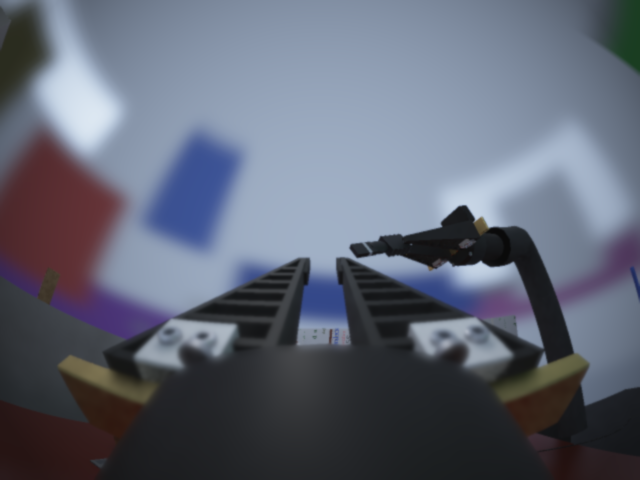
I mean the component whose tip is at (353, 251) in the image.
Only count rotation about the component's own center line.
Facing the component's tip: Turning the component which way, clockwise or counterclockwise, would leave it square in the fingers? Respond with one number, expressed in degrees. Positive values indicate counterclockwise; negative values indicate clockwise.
-19.4
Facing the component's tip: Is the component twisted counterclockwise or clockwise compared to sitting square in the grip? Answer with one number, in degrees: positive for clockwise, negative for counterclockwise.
-19.4
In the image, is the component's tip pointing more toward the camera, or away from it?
toward
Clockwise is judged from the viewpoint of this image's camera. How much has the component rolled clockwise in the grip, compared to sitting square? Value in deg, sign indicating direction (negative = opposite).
-19.4
